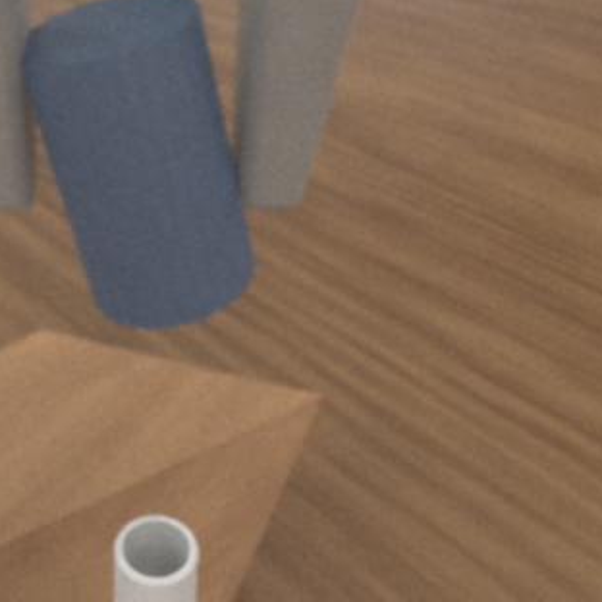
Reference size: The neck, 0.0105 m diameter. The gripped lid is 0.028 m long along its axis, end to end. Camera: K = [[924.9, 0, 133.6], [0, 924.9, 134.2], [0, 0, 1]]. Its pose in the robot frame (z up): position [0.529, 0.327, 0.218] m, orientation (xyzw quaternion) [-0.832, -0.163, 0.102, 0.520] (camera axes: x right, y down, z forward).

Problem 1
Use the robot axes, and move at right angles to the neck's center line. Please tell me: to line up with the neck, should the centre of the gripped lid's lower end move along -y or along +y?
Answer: +y
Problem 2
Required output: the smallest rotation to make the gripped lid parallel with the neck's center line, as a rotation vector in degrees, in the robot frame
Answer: [-5, 13, 0]
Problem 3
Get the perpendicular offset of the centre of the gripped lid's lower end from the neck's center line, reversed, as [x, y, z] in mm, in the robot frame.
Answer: [-2.5, 2.8, 0.0]
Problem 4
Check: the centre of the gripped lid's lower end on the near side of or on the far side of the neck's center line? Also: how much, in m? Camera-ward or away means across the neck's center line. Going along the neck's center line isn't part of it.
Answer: near side, 0.0035 m
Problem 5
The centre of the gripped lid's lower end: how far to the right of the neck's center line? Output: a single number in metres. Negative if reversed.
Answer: +0.0014
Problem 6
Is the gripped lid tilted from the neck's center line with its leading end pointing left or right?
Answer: right
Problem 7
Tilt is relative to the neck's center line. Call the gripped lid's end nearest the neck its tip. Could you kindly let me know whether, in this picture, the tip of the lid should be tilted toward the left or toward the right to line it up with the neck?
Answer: The tip should be tilted toward the left.
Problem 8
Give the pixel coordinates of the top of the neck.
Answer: [156, 548]
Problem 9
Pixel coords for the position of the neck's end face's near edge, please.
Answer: [155, 584]
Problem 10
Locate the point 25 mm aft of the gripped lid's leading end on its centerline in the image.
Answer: [113, 52]
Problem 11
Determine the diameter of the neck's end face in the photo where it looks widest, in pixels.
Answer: 83 px
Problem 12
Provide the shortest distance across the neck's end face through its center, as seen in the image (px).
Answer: 69 px
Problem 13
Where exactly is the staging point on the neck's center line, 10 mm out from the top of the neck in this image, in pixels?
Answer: [156, 490]
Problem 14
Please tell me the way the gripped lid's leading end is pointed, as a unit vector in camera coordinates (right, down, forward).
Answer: [0.23, 0.88, 0.42]
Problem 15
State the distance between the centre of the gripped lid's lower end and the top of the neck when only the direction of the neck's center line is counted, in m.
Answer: 0.0439 m
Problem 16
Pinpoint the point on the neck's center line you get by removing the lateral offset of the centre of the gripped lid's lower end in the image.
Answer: [160, 256]
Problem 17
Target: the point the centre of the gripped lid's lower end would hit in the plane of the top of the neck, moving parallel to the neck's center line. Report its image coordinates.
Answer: [166, 572]
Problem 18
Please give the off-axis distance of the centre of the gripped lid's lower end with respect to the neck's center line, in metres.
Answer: 0.0038 m
